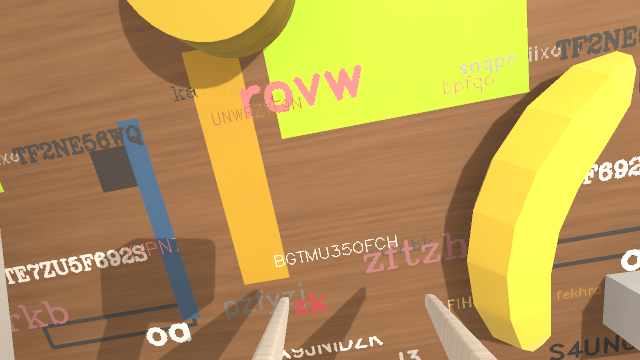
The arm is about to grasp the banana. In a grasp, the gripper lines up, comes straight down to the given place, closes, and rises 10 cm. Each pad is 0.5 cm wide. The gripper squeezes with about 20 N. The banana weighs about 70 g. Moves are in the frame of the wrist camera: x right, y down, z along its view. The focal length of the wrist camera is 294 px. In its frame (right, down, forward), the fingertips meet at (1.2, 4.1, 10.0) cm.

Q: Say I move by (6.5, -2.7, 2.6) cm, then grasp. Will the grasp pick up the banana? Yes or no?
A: Yes
